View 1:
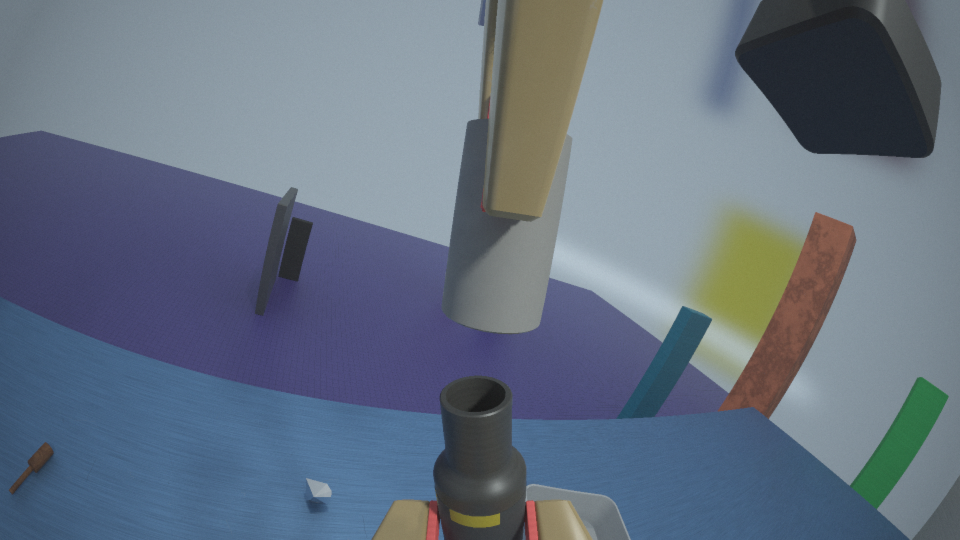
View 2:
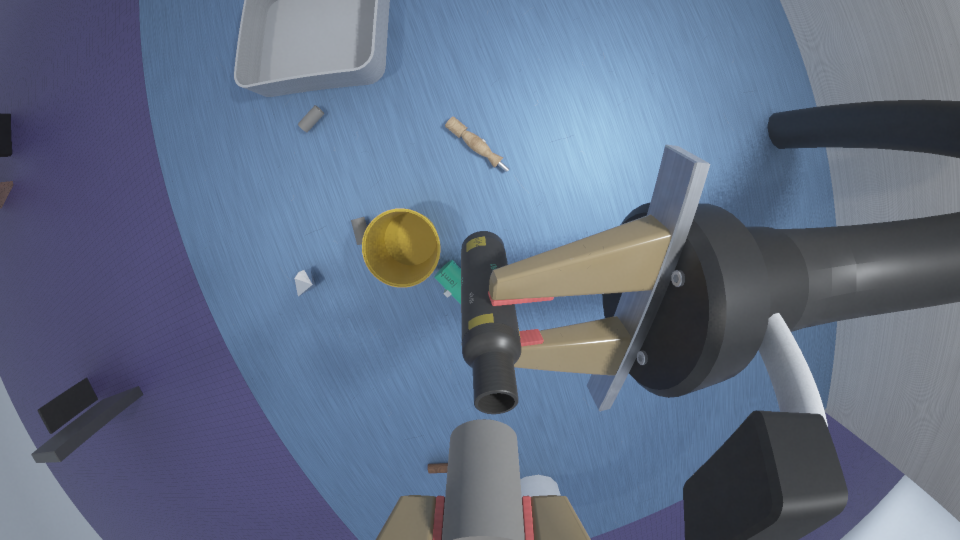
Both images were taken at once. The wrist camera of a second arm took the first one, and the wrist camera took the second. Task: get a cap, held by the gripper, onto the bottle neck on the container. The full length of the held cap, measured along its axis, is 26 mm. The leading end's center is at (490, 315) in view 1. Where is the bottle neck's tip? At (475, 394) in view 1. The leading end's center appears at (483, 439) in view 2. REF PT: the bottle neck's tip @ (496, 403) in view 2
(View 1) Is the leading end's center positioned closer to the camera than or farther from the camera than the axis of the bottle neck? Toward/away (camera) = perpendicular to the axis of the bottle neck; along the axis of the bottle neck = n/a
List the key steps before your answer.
View 1: leading end at (490, 315), bottle neck at (475, 394)
View 2: leading end at (483, 439), bottle neck at (496, 403)
Let g be the gap along the axis, d the offset away from view 1's camera, and s the offset to the right in view 1
s ≈ 2.5 mm
In view 1 it looks 11.0 mm out along the axis: 0.82 g + 0.58 d - 0.02 s = 11.0
In view 2 it looks -3.3 mm across the axis (right is positive): -0.99 d + 0.12 s = -3.3
Solving: g = 10.9 mm, d = 3.6 mm
Answer: Farther

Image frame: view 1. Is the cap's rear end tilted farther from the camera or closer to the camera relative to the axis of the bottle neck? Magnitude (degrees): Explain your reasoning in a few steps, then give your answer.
Leading end at (490, 315)
10 mm back along its center line: (502, 245)
If it were straight, that would be at (488, 245)
The difference has a component of 1.0 px farther from the camera
At about 1.64 px/mm, that's 1.0 / 1.64 = 0.6 mm
Its rear end leans asin(0.6 / 10) = 3° that way, so its leading end points closer to the camera
Answer: Farther, 3°

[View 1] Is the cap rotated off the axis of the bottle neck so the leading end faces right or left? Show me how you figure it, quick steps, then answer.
Leading end at (490, 315)
10 mm back along its center line: (502, 245)
If it were straight, that would be at (488, 245)
The difference has a component of 13.6 px right
At about 7.46 px/mm, that's 13.6 / 7.46 = 1.8 mm
Its rear end leans asin(1.8 / 10) = 10° that way, so its leading end points left
Answer: Left
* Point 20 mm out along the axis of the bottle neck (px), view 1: (469, 259)
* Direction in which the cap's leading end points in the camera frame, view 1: [-0.15, 0.97, 0.22]
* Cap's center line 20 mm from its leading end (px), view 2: (483, 523)
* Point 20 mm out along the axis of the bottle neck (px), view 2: (503, 482)
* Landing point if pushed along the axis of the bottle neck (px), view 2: (481, 397)
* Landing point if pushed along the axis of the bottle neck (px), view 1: (492, 379)

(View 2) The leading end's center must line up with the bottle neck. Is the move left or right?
Right

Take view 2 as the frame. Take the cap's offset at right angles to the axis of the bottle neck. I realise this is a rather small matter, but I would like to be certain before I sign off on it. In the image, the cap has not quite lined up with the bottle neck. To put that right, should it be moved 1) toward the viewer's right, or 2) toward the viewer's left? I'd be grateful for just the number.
1

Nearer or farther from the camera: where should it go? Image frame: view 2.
farther

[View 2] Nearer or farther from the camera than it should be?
nearer
